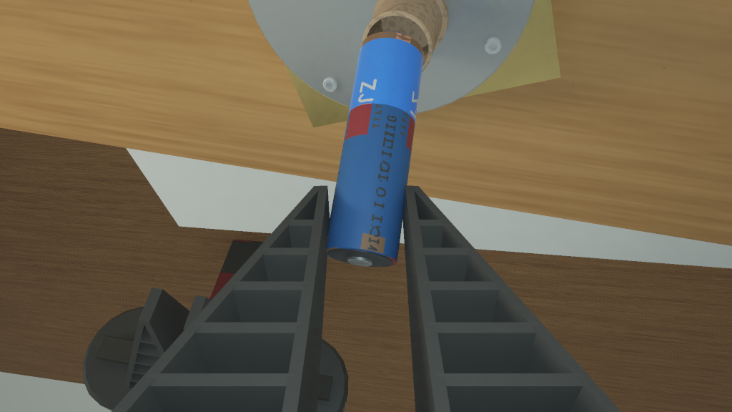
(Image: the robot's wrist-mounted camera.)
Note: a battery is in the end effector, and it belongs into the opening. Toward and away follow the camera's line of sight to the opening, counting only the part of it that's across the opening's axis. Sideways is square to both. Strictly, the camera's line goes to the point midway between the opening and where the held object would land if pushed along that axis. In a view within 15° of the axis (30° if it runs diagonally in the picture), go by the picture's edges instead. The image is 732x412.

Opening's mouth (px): [396, 47]
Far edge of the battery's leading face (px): [380, 67]
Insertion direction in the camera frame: [0.24, -0.63, 0.74]
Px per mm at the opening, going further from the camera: 2.8
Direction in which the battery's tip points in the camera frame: [0.15, -0.94, 0.31]
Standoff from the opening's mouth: 8.6 mm
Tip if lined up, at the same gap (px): [391, 58]
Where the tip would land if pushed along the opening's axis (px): [397, 41]

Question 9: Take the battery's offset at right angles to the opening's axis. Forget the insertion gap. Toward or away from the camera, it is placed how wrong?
Too much toward the camera

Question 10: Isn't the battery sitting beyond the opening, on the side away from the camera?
No

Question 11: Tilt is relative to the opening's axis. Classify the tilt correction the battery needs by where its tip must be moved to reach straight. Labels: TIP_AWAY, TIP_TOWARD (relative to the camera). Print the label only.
TIP_AWAY

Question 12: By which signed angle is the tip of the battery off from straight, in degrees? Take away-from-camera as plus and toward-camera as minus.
-27°

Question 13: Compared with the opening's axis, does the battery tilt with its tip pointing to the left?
Yes

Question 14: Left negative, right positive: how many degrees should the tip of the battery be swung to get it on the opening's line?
15°
